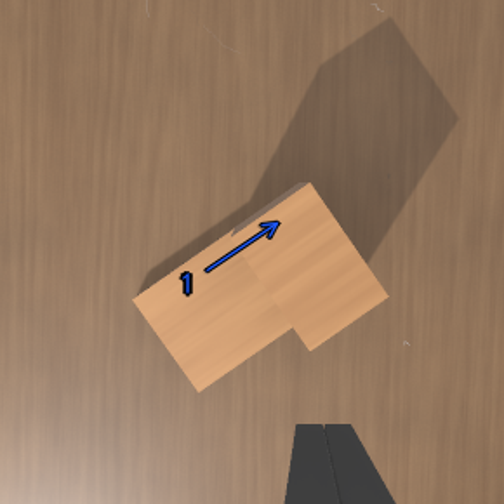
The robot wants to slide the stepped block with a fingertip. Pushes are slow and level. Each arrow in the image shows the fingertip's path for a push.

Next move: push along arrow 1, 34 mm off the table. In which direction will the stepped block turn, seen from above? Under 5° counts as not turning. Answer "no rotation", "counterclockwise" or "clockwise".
clockwise
